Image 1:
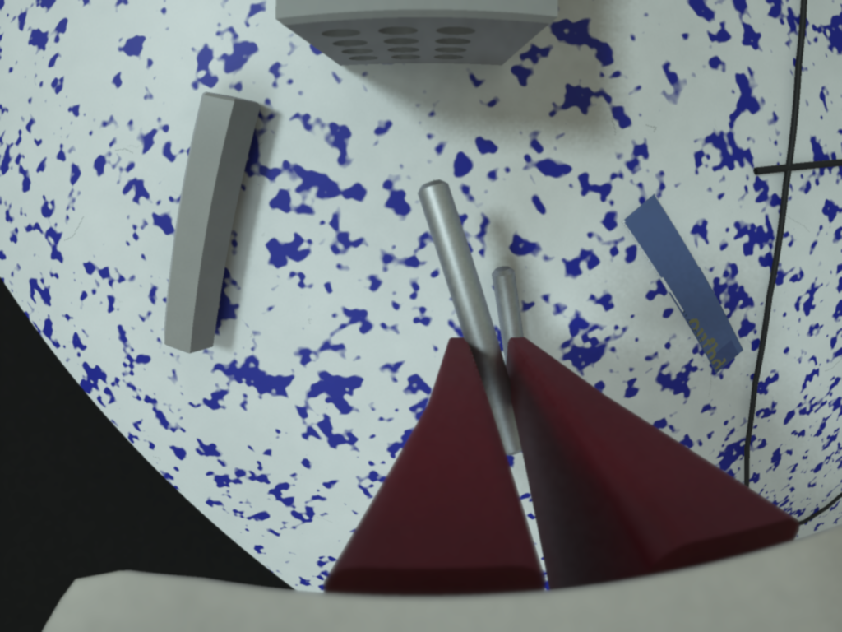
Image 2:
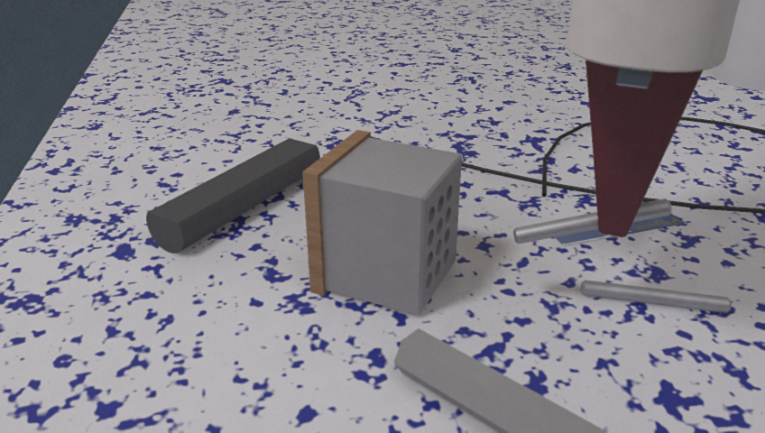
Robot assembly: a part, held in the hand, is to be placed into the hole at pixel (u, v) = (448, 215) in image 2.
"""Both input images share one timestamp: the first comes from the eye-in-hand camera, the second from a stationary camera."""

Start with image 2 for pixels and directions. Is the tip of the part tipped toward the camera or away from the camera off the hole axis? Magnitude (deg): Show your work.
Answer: If it were straight, the part would be seen about 80° from end-on
It's seen about 88° from end-on
Its rear end leans 88 - 80 = 8° away from the camera, so its tip points toward the camera
=> 8 deg toward
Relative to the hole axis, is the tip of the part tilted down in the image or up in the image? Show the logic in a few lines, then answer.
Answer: Tip at [514, 236]
50 mm back along its center line: [630, 213]
If it were straight, that would be at [631, 261]
The difference has a component of 47.2 px up in the image
At about 2.37 px/mm, that's 47.2 / 2.37 = 19.9 mm
Its rear end leans asin(19.9 / 50) = 23° that way, so its tip points down in the image
=> down
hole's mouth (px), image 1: [452, 41]
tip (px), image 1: [431, 183]
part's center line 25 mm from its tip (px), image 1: [464, 287]
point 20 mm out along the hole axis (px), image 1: [452, 128]
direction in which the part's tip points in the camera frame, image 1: [-0.31, -0.95, -0.08]
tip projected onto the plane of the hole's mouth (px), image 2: [444, 221]
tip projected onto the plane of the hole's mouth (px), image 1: [431, 41]
